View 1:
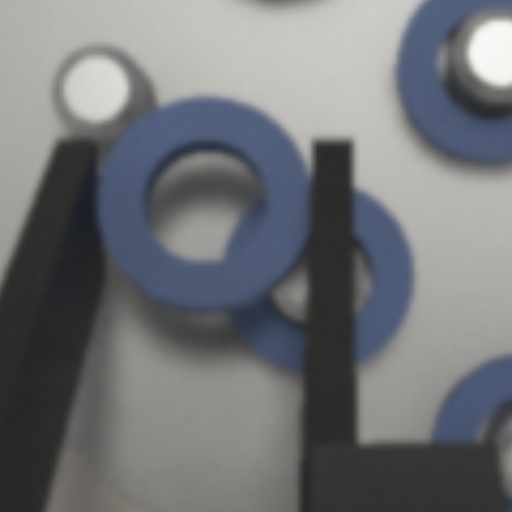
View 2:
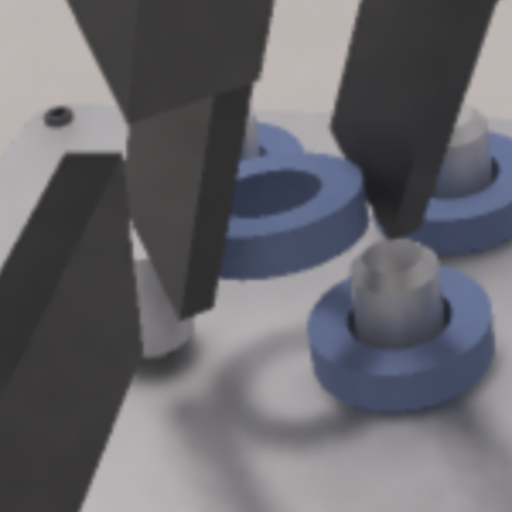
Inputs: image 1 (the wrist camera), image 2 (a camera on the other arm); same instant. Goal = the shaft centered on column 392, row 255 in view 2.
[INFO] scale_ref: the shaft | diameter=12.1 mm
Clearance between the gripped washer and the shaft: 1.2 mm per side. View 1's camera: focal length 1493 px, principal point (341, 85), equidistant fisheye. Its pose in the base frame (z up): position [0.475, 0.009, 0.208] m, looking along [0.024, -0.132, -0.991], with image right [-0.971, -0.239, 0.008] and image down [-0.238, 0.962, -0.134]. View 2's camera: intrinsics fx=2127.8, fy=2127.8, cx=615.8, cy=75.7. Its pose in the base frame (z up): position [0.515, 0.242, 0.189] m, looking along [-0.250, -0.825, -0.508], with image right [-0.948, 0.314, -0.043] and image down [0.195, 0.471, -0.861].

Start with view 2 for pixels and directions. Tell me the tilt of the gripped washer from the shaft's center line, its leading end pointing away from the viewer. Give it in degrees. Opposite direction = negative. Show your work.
If it were straight, the gripped washer would be seen about 56° from end-on
It's seen about 65° from end-on
Its rear end leans 65 - 56 = 9° away from the viewer, so its leading end points toward the viewer
=> -9
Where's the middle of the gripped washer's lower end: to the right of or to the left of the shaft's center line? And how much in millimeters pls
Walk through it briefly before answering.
Leading end at (275, 236), shaft at (392, 255)
Gap along the axis ≈ 4.1 mm
Pushed straight on, it lands at (279, 261)
Its miss has a component of 112.6 px to the left
Scale that way ≈ 7.51 px/mm
Offset = 112.6 / 7.51 = 15.0 mm
=> left, 15.0 mm
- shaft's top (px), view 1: (317, 275)
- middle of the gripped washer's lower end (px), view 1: (208, 211)
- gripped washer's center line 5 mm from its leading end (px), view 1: (205, 202)
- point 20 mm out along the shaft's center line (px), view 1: (315, 274)
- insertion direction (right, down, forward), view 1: [-0.01, 0.13, 0.99]
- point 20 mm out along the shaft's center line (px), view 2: (377, 129)
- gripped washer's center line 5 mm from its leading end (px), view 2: (269, 202)
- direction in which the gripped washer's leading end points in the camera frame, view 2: [0.11, 0.92, 0.38]
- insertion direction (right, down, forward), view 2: [0.04, 0.86, 0.51]
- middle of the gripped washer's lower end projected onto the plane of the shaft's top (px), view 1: (211, 213)
